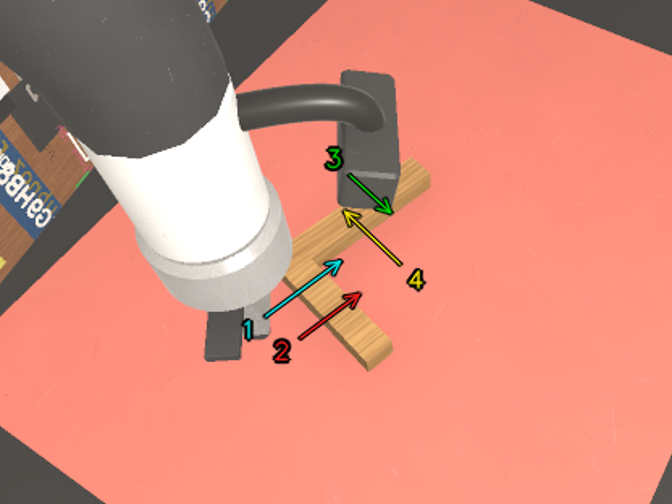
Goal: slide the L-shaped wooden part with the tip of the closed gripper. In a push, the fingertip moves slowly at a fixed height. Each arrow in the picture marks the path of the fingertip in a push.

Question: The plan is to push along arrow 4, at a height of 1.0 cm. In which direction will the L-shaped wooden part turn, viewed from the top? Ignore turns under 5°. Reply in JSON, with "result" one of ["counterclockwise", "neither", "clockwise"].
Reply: {"result": "counterclockwise"}
